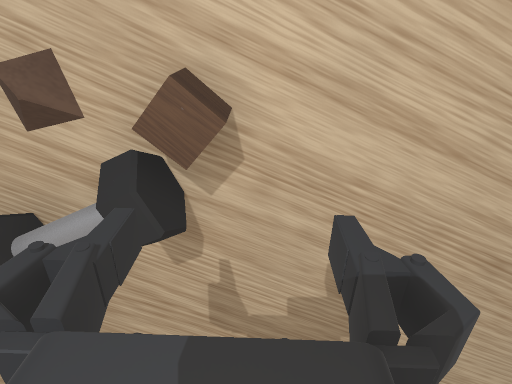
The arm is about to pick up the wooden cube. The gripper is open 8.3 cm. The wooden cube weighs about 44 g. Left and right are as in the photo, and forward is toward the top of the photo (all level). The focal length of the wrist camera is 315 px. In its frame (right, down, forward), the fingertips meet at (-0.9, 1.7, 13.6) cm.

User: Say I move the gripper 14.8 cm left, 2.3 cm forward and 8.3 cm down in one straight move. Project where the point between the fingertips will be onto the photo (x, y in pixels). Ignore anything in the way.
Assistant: (13, 124)

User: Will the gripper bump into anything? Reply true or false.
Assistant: false

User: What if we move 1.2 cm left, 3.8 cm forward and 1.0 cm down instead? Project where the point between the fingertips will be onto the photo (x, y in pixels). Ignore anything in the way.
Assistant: (203, 140)

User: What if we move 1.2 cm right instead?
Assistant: (262, 232)

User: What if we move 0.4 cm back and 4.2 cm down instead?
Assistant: (241, 195)

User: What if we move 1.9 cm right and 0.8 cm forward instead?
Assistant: (279, 216)
